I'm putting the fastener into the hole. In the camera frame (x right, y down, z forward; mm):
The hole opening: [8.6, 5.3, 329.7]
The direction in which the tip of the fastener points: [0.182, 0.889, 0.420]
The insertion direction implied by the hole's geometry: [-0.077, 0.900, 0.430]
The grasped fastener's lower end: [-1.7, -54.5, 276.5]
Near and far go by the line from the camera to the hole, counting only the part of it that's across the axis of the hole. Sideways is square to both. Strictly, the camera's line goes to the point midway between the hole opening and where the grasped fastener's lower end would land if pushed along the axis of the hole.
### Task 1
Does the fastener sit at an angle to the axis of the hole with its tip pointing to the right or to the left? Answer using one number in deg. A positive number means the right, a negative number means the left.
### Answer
15
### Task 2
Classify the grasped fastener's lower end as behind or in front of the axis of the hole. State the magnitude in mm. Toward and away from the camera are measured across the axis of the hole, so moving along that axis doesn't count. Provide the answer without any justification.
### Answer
In front, 22.9 mm
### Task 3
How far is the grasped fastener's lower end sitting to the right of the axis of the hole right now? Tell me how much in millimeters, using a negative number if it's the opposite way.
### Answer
-15.3
